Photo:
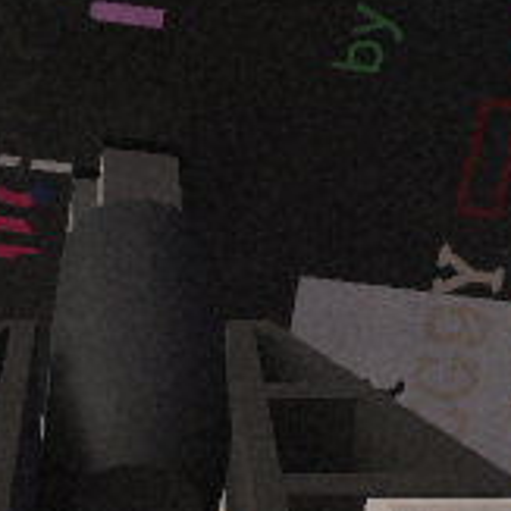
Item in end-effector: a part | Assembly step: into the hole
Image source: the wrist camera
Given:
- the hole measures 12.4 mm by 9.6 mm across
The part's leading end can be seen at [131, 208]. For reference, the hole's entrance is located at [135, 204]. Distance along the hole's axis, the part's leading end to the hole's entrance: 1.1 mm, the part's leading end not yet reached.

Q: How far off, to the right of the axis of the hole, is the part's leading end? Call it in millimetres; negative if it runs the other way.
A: 0

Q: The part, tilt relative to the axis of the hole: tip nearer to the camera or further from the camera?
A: nearer

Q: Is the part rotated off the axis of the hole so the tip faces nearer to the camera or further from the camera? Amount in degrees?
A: 6° nearer

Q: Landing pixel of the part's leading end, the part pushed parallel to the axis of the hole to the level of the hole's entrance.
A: [131, 203]

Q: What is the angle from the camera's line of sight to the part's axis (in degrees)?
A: 28

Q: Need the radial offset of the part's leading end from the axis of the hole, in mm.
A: 0
